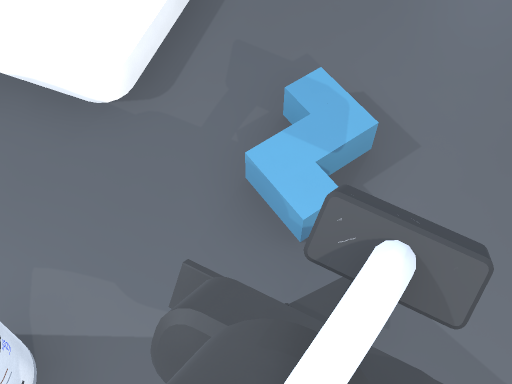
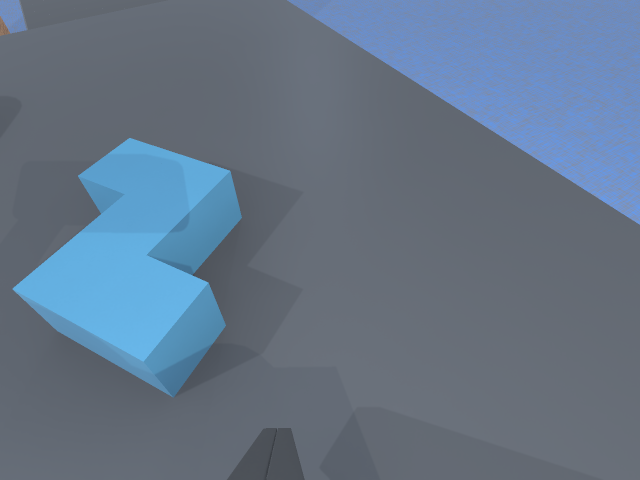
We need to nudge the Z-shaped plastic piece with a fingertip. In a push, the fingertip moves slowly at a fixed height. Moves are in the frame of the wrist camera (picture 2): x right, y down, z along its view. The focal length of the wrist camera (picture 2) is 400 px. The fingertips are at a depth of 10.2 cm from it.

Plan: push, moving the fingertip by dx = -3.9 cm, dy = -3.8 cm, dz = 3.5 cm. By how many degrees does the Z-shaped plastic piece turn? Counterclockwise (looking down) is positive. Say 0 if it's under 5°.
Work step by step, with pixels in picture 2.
The push goes from (278, 454) to (173, 289).
In picture 2, it goes mostly up.
The center of mass is at (148, 246). Projected to the push's height, it's at (144, 239).
The push's line passes through the center of mass.
Pushing up, through the center of mass, slides it with almost no turn.
Answer: 0

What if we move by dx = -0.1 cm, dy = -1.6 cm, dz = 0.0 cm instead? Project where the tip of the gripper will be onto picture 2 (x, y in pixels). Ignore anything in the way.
(273, 392)
